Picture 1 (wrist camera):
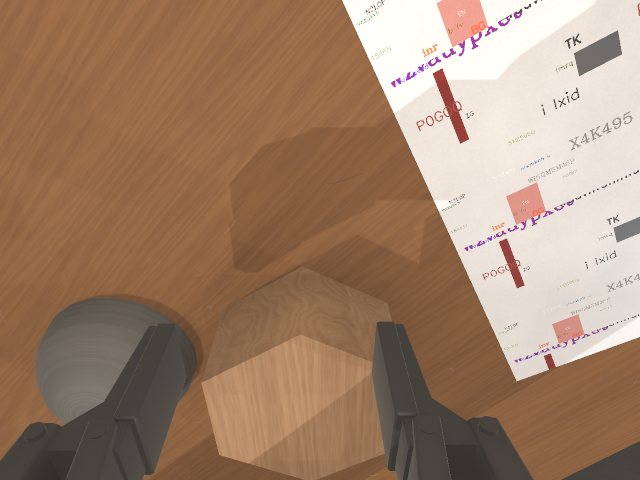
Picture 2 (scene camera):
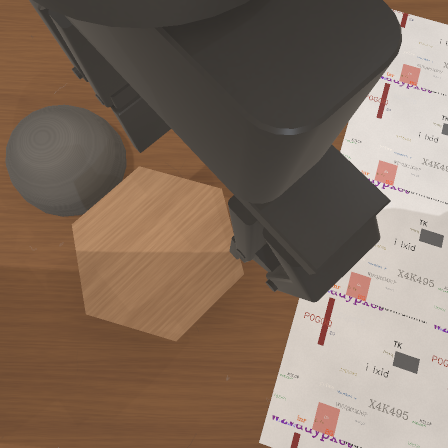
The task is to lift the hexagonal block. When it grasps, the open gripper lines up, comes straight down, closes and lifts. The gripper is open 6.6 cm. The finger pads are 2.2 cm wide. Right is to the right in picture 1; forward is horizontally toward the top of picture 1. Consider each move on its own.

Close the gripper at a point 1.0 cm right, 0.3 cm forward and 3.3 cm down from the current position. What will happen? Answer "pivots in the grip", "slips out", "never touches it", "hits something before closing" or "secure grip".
slips out

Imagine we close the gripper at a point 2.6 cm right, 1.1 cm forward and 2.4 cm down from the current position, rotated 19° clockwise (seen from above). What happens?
A finger catches its edge, and pushes it aside.
